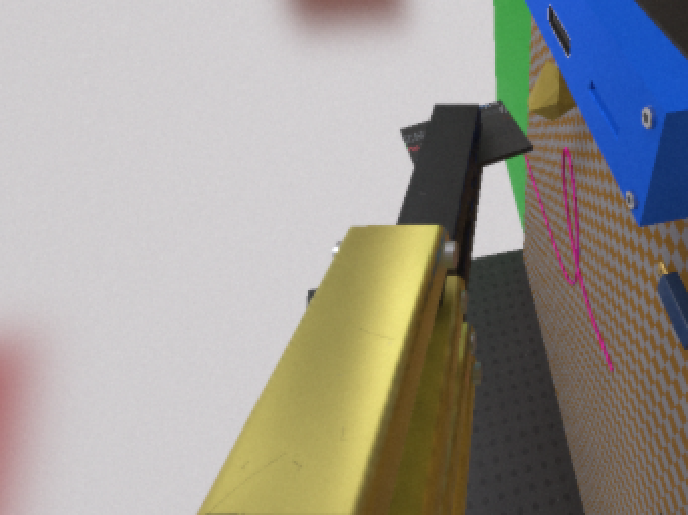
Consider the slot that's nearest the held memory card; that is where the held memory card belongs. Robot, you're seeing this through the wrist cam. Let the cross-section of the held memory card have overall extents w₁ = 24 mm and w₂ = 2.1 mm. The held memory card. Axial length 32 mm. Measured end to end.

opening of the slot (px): [602, 107]
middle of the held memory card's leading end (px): [516, 123]
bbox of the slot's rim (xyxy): [589, 79, 618, 138]
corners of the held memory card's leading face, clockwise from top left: [500, 99], [533, 145], [533, 150], [501, 104]
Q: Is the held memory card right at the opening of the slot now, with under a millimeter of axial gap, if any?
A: no
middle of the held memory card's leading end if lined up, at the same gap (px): [516, 118]
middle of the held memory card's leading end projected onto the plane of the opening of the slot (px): [601, 112]
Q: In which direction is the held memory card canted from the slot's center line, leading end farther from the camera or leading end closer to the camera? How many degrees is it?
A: farther, 8 degrees
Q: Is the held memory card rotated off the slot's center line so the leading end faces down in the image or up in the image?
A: up
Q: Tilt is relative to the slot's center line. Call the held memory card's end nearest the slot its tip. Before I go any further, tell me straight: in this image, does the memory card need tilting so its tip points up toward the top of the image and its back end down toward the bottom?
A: No
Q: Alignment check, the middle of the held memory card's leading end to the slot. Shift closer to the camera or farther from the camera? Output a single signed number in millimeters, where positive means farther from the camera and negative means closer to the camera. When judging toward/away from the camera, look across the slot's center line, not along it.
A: -1.2
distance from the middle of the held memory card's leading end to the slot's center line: 1.9 mm
